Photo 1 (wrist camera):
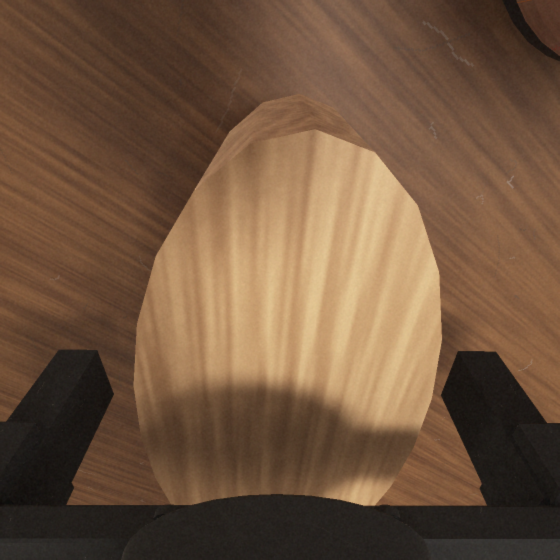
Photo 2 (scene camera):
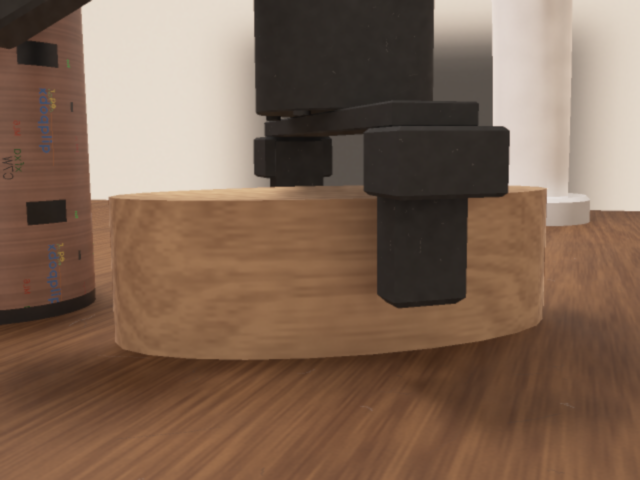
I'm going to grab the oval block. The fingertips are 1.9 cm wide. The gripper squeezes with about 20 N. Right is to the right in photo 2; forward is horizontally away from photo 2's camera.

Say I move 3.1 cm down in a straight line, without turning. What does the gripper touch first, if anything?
The oval block
